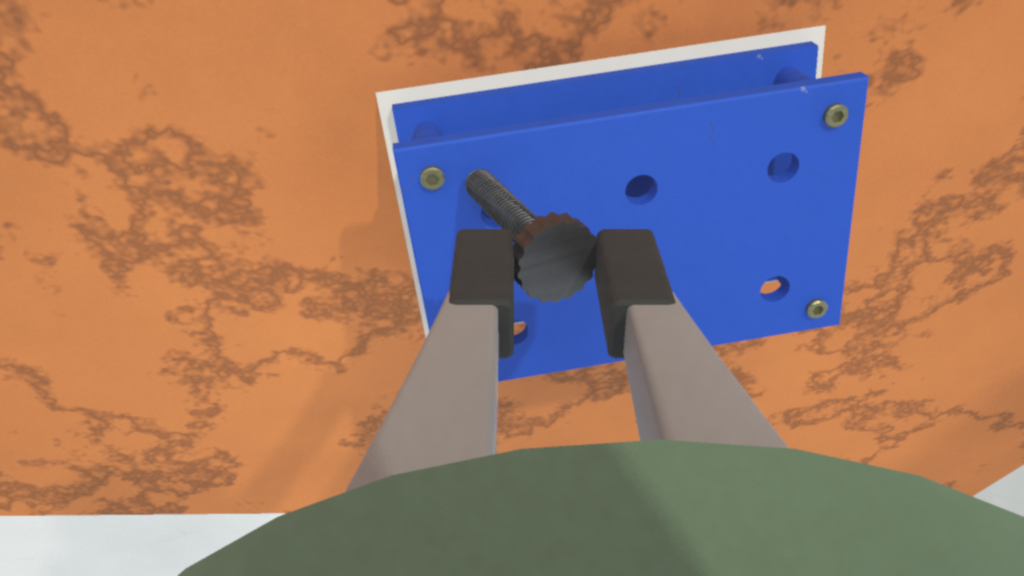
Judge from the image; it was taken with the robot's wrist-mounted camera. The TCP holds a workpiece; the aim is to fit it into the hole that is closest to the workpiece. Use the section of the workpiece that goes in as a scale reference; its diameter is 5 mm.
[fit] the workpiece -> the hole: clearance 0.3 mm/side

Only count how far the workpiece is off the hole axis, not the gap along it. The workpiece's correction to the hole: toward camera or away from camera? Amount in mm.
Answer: Away from camera, 7.0 mm.
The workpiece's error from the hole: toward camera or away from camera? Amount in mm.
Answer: Toward camera, 7.0 mm.
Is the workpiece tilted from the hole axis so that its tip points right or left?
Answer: left
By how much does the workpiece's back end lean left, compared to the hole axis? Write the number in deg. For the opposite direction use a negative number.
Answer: -15
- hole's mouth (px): (497, 212)
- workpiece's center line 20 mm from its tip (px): (527, 231)
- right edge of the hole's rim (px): (513, 209)
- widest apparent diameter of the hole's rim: 33 px
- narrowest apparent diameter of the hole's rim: 30 px
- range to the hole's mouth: 14.1 cm
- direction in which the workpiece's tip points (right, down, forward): [-0.38, -0.45, 0.81]
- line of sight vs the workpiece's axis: 29°
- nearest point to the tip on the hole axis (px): (498, 217)
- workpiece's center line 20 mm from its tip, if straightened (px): (491, 240)
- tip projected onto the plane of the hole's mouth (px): (477, 178)
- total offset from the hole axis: 7.2 mm
